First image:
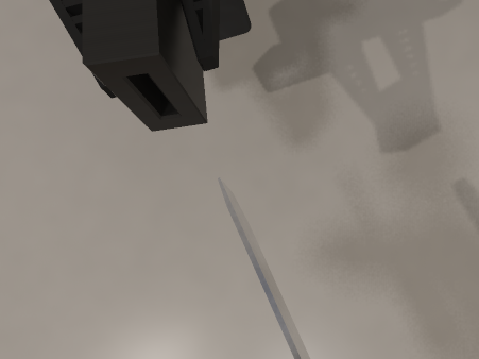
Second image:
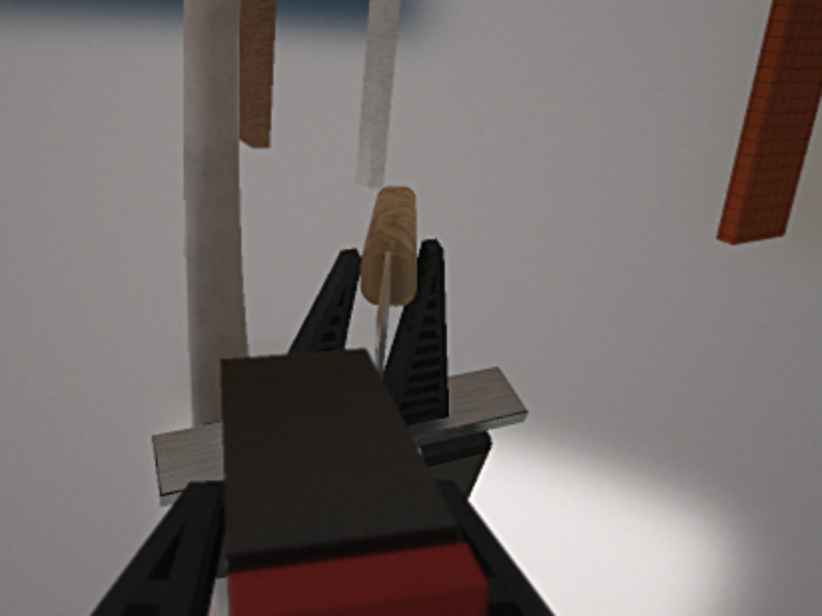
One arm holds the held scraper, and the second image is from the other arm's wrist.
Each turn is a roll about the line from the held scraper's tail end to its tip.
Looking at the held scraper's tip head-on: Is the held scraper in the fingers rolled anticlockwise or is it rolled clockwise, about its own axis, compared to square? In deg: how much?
clockwise, 1°

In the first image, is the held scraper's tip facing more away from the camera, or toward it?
away
